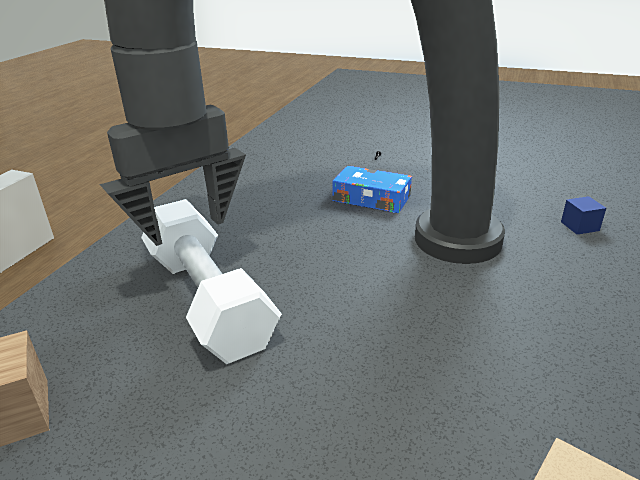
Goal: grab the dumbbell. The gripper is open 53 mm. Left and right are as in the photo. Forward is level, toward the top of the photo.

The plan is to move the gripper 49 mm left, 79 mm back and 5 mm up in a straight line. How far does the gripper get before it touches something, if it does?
All the way
